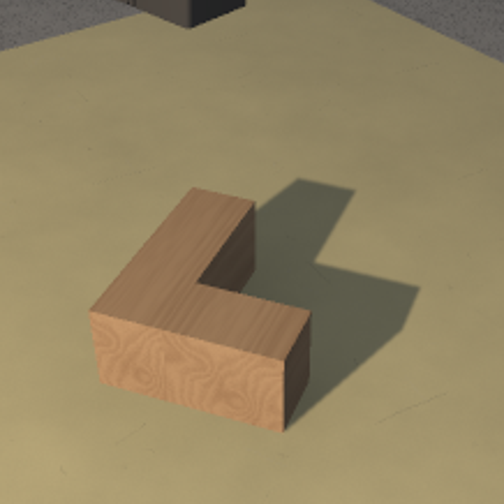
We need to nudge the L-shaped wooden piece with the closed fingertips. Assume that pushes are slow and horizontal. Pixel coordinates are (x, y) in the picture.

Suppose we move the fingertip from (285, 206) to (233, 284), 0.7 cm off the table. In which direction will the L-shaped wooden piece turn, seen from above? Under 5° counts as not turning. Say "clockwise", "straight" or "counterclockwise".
straight
